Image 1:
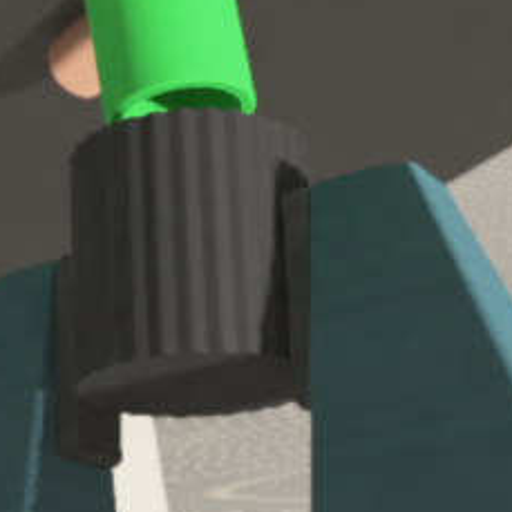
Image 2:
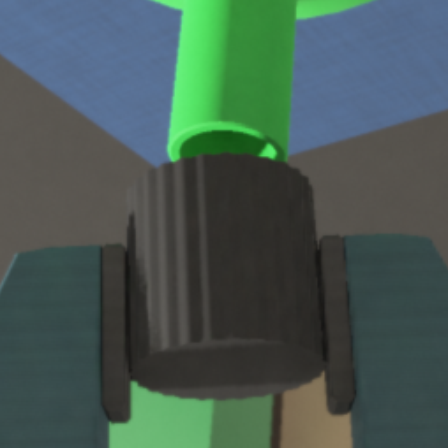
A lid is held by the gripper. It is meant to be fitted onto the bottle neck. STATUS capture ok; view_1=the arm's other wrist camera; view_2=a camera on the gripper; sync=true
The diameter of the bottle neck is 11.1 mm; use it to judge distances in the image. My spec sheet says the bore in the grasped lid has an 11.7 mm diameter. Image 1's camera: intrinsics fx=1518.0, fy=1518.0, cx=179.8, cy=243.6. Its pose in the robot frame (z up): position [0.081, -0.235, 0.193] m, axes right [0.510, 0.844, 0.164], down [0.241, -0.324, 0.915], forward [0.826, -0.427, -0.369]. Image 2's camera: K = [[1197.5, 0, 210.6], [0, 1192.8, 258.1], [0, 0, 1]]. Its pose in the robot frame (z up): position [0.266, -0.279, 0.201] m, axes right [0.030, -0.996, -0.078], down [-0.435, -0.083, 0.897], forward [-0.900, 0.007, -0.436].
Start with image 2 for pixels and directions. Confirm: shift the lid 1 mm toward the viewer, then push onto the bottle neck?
Not yet. Swing the lid's rear end 7° to the left and 2° toward the viewer, pivoting on its leading end. Then make that move, and guide it straight on.
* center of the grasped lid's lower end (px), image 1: (188, 159)
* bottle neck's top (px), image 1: (181, 117)
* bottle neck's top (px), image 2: (227, 156)
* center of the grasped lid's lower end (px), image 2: (219, 196)
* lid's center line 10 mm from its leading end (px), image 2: (224, 297)
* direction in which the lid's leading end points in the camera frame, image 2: [-0.04, -0.92, 0.40]
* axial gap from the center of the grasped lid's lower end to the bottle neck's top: 4 mm
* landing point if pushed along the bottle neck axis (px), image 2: (222, 160)
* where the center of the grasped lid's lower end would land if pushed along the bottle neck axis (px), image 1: (179, 111)
